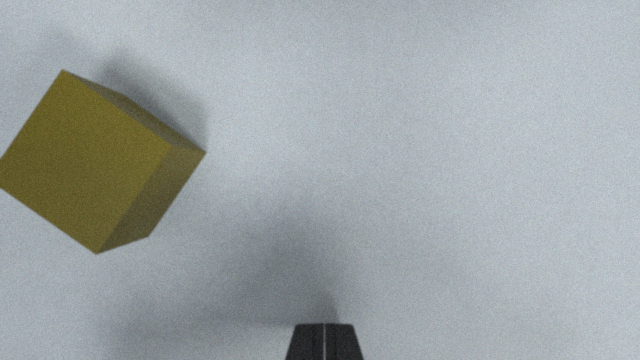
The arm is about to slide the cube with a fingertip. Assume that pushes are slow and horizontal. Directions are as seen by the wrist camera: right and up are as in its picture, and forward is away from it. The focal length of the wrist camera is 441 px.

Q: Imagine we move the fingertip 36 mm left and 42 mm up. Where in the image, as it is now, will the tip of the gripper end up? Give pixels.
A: (172, 151)

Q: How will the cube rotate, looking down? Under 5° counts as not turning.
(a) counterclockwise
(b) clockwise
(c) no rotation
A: a
